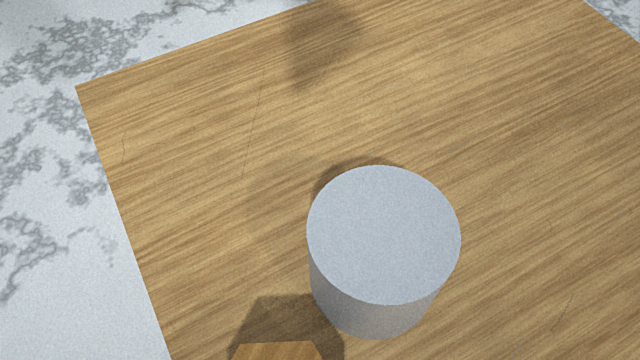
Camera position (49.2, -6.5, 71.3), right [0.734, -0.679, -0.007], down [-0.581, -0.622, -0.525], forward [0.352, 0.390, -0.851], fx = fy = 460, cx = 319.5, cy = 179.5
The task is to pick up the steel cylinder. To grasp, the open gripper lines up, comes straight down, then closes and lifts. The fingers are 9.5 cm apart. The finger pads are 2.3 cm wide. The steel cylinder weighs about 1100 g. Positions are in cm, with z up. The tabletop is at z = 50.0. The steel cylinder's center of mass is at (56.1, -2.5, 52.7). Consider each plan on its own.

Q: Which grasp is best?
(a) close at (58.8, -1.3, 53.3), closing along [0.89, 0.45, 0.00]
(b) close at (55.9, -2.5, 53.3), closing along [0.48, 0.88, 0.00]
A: (b)

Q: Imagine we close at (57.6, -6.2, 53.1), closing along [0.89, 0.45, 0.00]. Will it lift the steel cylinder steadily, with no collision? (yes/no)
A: no

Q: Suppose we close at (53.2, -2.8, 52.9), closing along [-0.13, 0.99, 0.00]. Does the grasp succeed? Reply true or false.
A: false

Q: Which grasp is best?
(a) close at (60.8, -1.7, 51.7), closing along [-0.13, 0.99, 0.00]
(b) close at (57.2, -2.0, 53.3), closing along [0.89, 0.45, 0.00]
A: (b)
